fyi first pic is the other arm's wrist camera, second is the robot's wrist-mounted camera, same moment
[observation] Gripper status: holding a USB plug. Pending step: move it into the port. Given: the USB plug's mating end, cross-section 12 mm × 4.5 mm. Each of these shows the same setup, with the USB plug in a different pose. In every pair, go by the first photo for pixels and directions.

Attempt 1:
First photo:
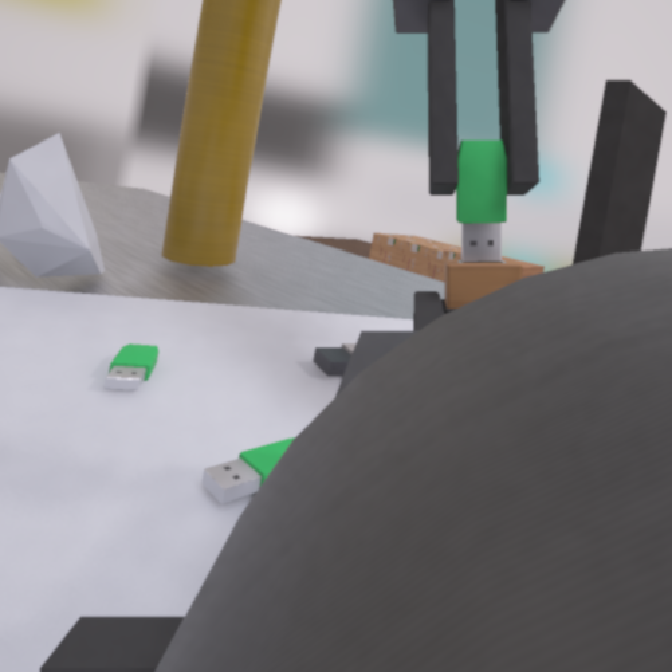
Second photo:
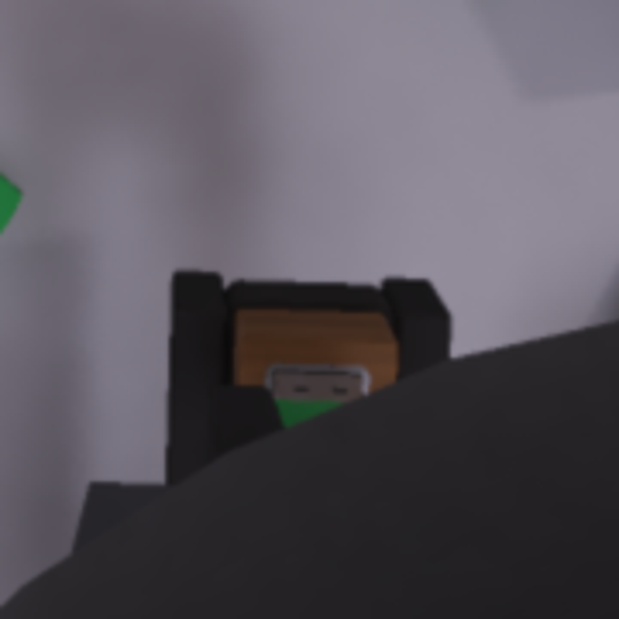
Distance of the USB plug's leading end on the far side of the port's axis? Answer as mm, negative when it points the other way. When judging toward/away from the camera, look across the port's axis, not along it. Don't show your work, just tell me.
0
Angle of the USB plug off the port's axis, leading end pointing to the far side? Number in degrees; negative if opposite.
2.5
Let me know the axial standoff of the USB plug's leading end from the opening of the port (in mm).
0

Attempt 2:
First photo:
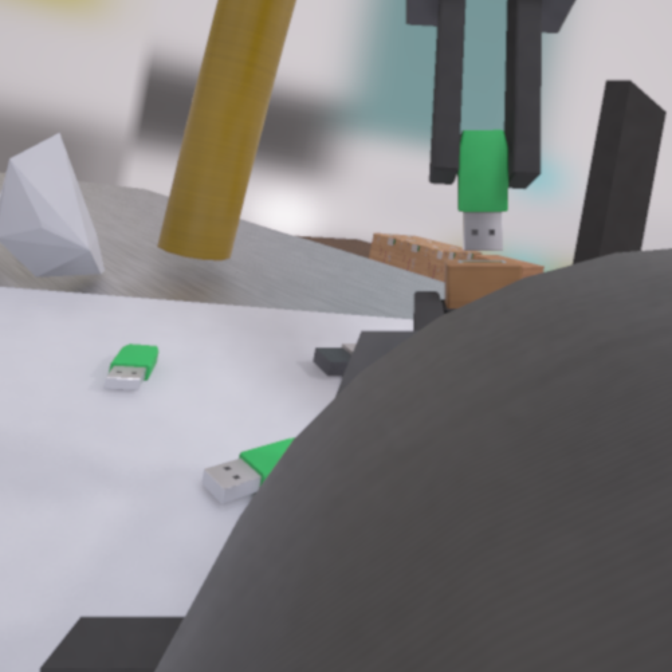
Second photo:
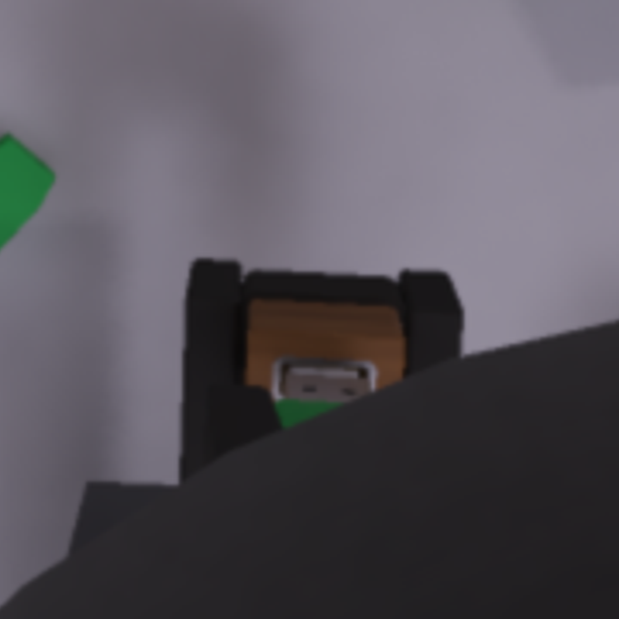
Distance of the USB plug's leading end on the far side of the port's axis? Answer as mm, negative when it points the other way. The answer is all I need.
0
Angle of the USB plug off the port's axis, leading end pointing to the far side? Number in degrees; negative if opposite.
0.0
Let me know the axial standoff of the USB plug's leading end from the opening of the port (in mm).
3

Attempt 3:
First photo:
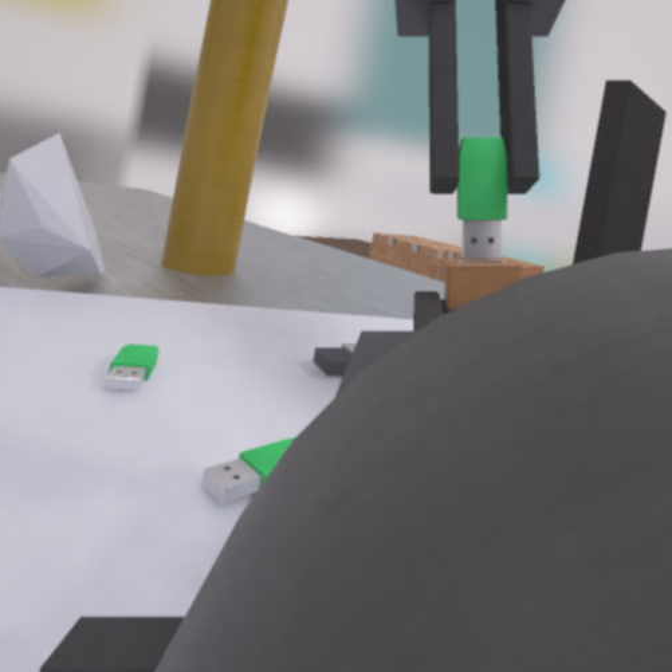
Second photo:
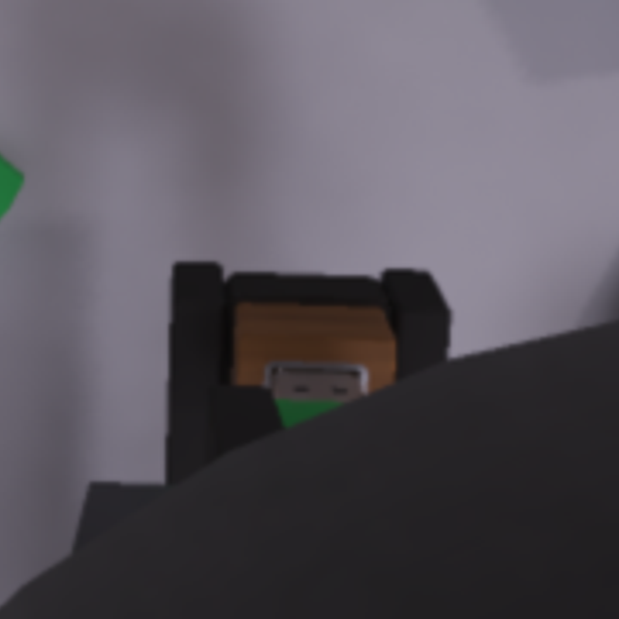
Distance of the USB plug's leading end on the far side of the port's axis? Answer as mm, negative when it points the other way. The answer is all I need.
0
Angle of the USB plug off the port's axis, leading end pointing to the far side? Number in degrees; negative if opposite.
0.0
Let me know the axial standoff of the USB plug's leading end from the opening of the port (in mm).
1

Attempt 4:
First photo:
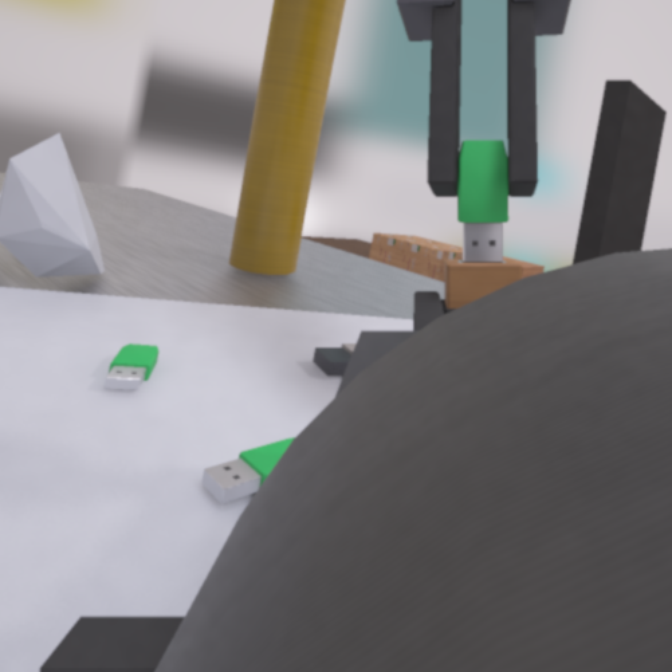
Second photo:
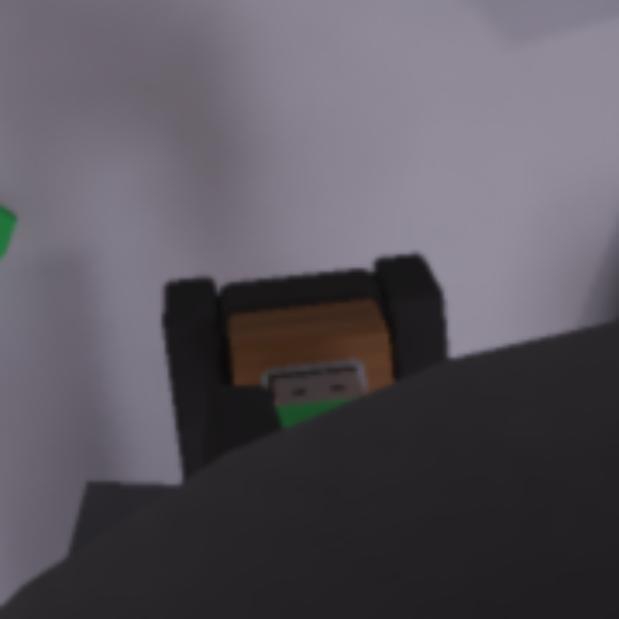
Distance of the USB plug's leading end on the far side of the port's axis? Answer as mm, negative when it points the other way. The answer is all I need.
0
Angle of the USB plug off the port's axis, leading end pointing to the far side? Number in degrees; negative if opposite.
-0.1
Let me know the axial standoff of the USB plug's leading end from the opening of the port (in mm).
0
